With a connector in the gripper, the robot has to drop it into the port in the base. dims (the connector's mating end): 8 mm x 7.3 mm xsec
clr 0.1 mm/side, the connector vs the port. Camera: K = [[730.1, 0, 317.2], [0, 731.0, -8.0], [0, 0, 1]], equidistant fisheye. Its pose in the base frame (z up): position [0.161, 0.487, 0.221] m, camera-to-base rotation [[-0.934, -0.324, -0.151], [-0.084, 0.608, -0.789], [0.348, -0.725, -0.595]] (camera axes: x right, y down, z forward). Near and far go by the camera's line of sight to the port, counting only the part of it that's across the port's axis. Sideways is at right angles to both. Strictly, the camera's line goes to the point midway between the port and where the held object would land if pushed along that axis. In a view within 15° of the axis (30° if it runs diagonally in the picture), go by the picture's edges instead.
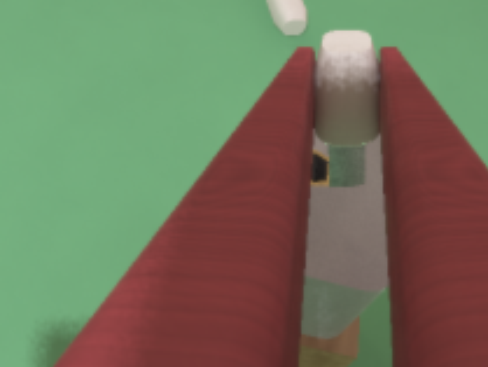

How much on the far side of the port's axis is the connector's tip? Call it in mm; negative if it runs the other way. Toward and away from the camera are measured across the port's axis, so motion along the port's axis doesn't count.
-8.2
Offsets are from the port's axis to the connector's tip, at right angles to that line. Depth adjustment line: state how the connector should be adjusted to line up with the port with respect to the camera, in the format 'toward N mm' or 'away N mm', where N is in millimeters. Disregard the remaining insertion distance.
away 8.2 mm
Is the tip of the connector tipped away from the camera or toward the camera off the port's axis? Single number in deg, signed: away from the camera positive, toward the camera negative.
-8
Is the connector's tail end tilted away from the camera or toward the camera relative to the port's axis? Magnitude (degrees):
Away, 8 degrees
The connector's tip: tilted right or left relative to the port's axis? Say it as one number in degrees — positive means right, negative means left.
+27
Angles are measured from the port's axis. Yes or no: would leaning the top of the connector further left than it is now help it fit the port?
no
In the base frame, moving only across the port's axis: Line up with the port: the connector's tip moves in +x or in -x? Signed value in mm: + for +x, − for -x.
+4.1
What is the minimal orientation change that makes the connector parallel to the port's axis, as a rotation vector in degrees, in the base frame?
[-16, -22, 0]
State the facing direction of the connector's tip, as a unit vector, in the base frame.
[-0.38, 0.27, -0.89]
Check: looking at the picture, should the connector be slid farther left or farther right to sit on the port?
Farther left
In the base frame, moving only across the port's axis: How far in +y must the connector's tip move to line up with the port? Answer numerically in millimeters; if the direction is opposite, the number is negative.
-10.4
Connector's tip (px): (347, 176)
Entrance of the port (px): (312, 167)
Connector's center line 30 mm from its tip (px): (346, 47)
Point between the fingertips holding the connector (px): (347, 76)
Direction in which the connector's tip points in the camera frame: [0.02, 0.93, 0.37]
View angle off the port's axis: 41 degrees
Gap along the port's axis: 12.7 mm
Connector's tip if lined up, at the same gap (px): (332, 134)
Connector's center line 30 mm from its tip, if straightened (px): (409, 84)
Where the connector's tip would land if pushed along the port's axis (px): (325, 208)
